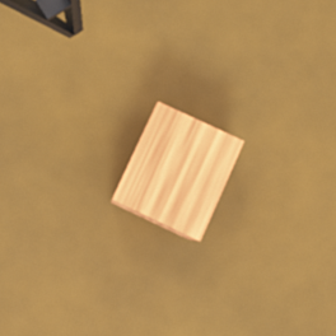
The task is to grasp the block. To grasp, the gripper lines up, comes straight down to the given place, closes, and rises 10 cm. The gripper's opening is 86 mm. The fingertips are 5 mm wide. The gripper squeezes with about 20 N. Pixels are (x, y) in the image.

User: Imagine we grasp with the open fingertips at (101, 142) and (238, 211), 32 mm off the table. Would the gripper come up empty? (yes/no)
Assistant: no
